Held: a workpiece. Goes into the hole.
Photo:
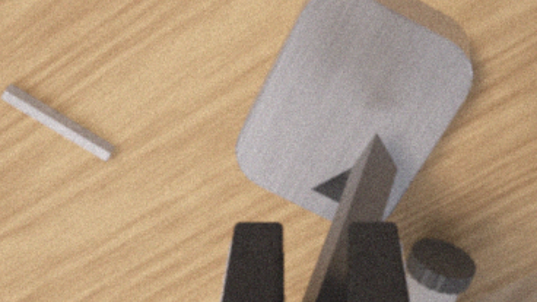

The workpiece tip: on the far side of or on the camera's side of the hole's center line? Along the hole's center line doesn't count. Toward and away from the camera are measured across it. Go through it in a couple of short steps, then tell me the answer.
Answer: Tip at [376, 154], hole at [339, 189]
Gap along the axis ≈ 17.4 mm
Pushed straight in, it lands at [379, 125]
Its miss has a component of 69.0 px towards the camera
Scale that way ≈ 3.38 px/mm
Offset = 69.0 / 3.38 = 20.4 mm
Answer: camera's side
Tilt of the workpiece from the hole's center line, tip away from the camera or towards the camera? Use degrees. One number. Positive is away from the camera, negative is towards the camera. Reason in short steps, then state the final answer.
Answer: If it were straight, the workpiece would be seen about 26° from end-on
It's seen about 32° from end-on
Its rear end leans 32 - 26 = 6° away from the camera, so its tip points towards the camera
Answer: -6
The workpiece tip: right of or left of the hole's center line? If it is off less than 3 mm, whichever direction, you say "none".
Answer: right
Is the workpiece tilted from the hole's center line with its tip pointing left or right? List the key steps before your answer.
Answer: Tip at [376, 154]
50 mm back along its center line: [332, 280]
If it were straight, that would be at [364, 266]
The difference has a component of 29.8 px left
At about 4.98 px/mm, that's 29.8 / 4.98 = 6.0 mm
Its rear end leans asin(6.0 / 50) = 7° that way, so its tip points right
Answer: right
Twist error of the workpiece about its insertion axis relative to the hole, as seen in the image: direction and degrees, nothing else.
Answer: counterclockwise 27°
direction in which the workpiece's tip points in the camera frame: [0.23, -0.57, 0.79]
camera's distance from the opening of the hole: 25.7 cm
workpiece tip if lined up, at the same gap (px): [333, 221]
